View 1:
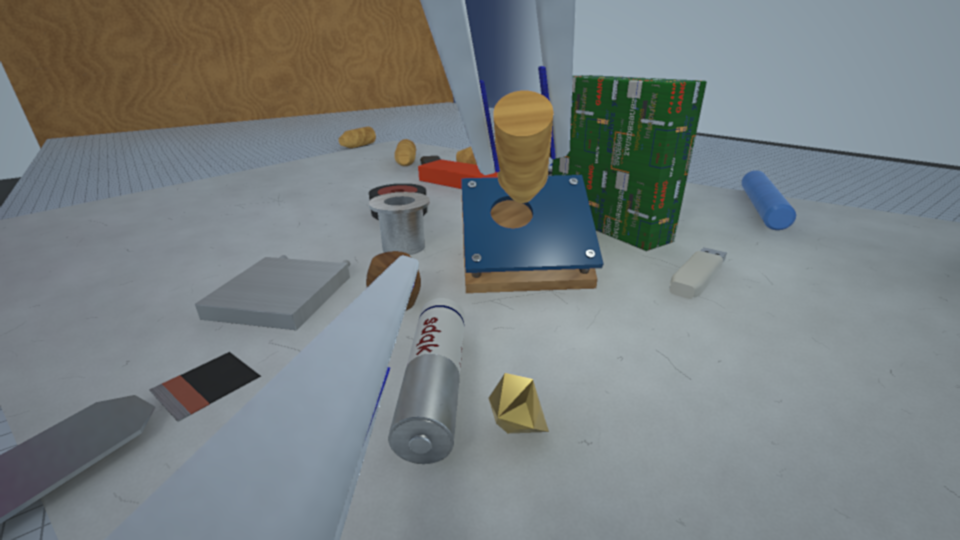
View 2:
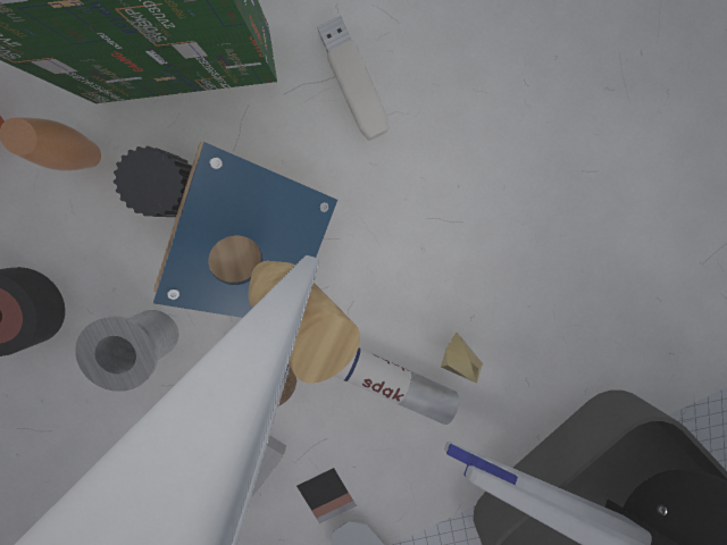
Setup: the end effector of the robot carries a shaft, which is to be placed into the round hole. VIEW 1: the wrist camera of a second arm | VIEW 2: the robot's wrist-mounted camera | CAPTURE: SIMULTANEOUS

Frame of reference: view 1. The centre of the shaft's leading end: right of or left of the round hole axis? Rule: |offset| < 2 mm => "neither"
Right
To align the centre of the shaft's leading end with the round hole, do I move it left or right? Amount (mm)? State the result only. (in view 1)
Left, 3.9 mm
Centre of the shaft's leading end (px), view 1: (522, 193)
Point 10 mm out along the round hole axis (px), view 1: (513, 197)
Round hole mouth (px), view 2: (236, 260)
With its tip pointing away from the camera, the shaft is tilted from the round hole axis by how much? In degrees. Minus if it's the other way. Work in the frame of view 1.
9
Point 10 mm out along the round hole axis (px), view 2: (241, 268)
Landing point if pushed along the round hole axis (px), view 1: (518, 221)
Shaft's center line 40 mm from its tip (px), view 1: (522, 130)
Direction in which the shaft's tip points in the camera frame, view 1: [0.09, 0.40, 0.91]
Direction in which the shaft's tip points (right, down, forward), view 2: [-0.56, -0.44, 0.70]
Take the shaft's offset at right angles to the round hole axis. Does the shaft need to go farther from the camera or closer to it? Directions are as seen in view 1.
Farther from the camera, by 5.9 mm.
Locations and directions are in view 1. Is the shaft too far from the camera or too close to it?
Too close to the camera, by 5.9 mm.
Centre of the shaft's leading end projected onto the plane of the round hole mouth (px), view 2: (253, 259)
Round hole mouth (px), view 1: (511, 211)
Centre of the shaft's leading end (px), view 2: (265, 273)
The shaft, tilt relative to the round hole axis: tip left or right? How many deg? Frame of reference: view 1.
Right, 4°
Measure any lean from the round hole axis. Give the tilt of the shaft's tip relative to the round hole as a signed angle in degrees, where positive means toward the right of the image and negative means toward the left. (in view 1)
+4°
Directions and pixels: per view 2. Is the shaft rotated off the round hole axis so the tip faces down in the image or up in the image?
Up
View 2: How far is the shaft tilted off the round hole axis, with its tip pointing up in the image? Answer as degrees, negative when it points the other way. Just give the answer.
9
